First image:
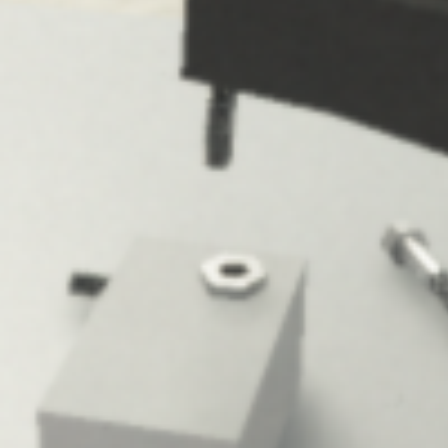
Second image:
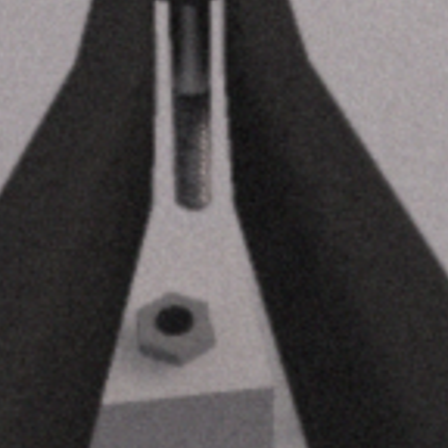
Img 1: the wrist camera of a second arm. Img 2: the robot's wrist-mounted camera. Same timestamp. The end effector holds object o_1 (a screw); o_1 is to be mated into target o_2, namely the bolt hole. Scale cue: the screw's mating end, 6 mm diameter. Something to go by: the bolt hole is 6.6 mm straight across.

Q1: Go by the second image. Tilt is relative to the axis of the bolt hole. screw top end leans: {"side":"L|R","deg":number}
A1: {"side":"R","deg":2}
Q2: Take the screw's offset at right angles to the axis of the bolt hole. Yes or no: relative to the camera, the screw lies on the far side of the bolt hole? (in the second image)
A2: Yes
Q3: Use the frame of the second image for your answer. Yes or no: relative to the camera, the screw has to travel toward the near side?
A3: Yes
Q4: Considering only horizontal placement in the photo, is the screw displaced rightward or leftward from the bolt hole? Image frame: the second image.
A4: It's displaced rightward.
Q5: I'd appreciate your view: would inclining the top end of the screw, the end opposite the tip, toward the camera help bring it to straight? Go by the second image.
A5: No
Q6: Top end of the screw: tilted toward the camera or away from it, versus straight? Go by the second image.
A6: Toward
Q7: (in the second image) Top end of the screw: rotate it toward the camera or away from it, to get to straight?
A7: Away
